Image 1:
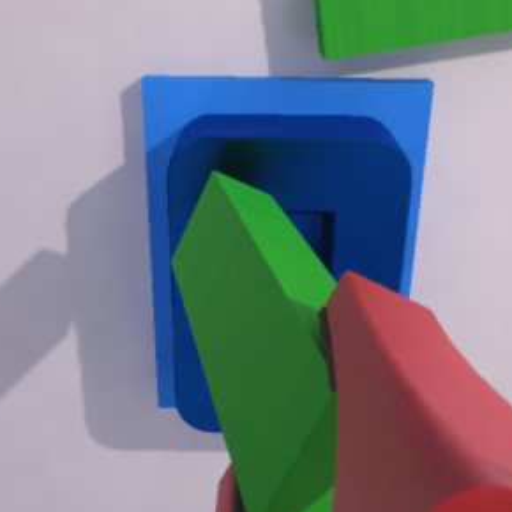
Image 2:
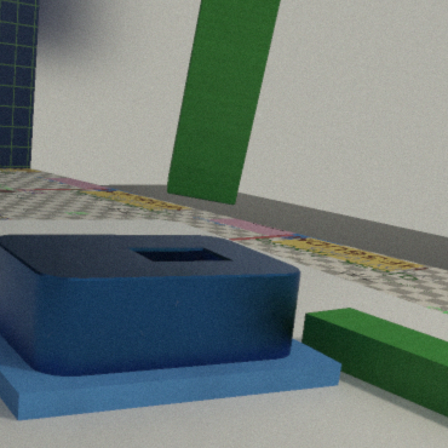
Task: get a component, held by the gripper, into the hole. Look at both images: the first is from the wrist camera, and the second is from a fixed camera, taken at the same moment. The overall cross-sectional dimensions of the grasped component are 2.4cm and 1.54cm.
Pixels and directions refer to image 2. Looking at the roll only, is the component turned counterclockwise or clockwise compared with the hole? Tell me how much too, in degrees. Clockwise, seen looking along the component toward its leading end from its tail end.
25.7° clockwise
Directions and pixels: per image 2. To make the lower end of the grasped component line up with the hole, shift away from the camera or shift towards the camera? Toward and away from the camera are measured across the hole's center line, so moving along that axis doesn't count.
Towards
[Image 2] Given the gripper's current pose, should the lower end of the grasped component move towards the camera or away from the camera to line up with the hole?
Towards
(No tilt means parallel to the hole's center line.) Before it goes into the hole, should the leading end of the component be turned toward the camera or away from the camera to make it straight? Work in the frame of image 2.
toward
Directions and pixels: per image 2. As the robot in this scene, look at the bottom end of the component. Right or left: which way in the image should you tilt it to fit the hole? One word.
right
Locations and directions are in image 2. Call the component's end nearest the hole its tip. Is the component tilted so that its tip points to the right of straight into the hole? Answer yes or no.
no
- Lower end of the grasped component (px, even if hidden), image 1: (220, 227)
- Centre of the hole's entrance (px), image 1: (294, 263)
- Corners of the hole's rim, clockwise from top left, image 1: (260, 214), (332, 215), (326, 310), (258, 309)
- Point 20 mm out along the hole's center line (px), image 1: (298, 294)
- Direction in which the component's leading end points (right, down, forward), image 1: [-0.20, -0.46, 0.87]
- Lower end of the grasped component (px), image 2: (200, 193)
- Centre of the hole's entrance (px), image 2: (180, 254)
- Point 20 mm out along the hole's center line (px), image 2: (185, 194)
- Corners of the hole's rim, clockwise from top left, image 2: (130, 248), (202, 248), (229, 260), (155, 261)
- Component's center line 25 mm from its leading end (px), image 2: (214, 124)
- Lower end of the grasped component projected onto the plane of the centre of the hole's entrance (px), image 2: (195, 242)
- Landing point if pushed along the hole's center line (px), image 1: (222, 204)
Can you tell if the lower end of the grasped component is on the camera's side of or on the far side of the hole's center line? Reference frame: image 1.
Camera's side
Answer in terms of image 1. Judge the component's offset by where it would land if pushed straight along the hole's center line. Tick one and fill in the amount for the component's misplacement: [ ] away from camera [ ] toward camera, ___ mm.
Toward camera, 16.9 mm
